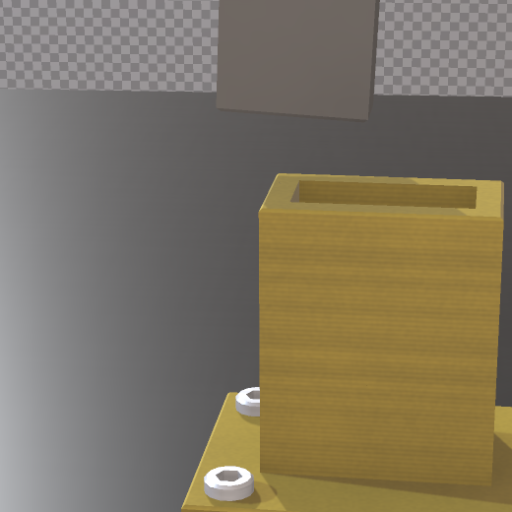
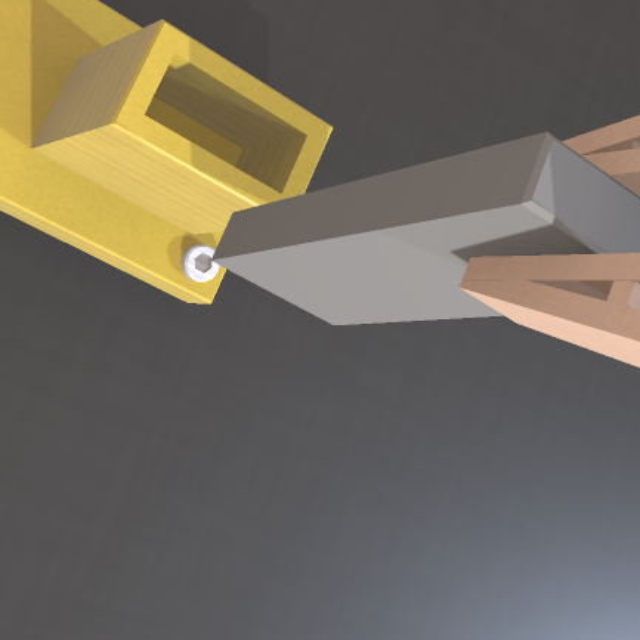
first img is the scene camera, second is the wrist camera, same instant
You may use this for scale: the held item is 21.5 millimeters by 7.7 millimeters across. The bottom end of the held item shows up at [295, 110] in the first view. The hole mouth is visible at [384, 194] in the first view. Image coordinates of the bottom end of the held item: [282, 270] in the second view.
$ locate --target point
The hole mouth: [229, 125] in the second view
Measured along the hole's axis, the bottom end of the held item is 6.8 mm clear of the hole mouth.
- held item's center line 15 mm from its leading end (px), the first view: [299, 6]
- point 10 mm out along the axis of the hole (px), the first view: [386, 120]
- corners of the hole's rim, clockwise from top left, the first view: [299, 180], [477, 186], [475, 208], [289, 202]
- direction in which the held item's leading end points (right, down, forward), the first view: [-0.04, 0.93, 0.37]
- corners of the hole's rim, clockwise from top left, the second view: [174, 53], [307, 135], [281, 194], [144, 114]
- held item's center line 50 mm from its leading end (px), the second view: [480, 241]
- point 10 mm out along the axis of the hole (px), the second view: [259, 117]
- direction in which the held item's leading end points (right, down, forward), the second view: [-0.57, 0.09, 0.81]
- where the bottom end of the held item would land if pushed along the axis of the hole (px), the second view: [261, 270]
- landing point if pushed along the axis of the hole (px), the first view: [295, 156]

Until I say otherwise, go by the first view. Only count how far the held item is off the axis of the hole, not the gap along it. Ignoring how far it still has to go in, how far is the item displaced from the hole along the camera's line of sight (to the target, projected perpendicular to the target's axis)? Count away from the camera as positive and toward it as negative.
+18.5 mm

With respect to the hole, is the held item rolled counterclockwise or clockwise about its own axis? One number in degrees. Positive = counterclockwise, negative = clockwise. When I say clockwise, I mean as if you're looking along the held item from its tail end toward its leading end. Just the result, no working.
-1

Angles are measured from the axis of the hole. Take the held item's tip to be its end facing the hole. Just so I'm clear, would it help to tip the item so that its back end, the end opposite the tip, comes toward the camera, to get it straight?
No

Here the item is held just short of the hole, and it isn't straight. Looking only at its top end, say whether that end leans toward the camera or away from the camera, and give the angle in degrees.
Toward the camera, 2°

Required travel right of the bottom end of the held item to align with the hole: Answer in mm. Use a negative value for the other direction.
12.4

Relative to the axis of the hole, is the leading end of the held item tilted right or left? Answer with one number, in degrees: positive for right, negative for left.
-2

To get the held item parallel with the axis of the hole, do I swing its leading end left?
no
